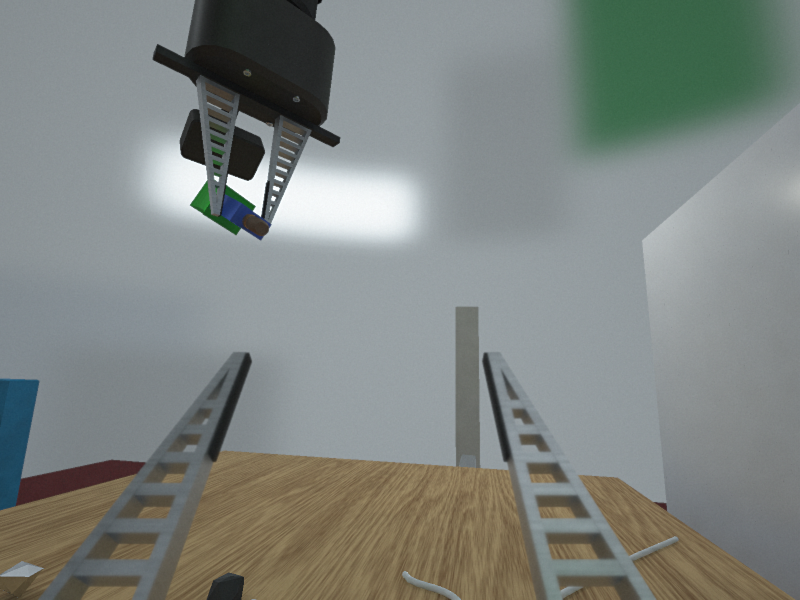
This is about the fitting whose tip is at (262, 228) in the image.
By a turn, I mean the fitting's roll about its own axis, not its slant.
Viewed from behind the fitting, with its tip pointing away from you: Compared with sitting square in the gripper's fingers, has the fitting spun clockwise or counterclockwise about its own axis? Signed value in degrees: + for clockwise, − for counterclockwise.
-18
